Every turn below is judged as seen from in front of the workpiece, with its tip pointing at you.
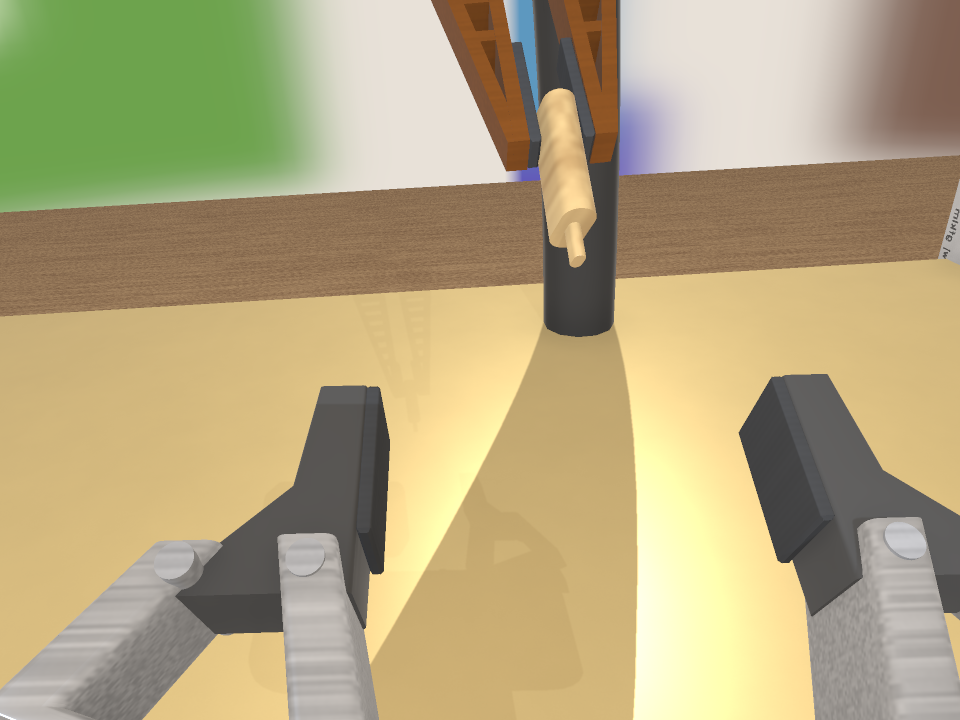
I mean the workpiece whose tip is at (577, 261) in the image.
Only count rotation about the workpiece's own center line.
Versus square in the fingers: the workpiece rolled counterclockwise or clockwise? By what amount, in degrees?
15° clockwise
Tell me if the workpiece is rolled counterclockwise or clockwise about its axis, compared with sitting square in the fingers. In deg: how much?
15° clockwise
